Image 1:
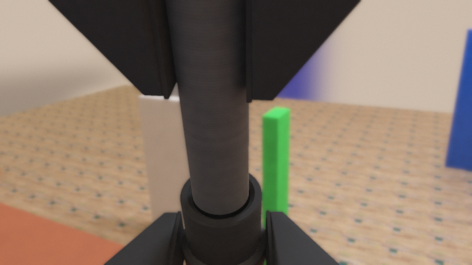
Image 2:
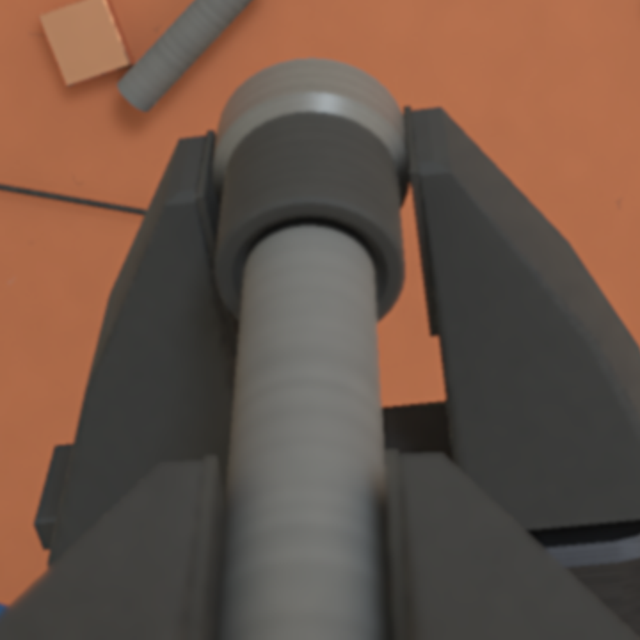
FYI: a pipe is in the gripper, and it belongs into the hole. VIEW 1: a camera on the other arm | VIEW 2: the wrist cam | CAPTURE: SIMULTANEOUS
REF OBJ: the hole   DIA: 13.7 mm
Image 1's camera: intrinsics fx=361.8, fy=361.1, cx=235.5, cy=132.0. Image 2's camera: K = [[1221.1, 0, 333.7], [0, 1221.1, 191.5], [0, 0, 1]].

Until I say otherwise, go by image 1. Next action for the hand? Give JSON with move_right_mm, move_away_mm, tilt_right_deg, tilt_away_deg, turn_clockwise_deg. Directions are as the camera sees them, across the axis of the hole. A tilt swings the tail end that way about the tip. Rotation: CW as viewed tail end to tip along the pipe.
{"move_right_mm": 0.1, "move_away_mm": 0.0, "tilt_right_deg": 0, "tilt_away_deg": 0, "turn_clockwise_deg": 0}
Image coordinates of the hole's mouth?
[221, 192]
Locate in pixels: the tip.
[220, 192]
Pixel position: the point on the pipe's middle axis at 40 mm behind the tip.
[209, 27]
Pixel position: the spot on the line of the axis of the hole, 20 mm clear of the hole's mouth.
[216, 124]
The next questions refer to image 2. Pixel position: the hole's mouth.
[310, 276]
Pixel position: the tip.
[309, 278]
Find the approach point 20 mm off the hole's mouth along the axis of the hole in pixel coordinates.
[308, 423]
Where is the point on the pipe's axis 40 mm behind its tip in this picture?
[304, 625]
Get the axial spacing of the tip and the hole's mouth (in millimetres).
0.2 mm
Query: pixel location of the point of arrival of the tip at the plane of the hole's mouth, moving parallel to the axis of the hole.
[309, 277]
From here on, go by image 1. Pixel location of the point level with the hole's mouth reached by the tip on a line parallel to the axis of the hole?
[220, 192]
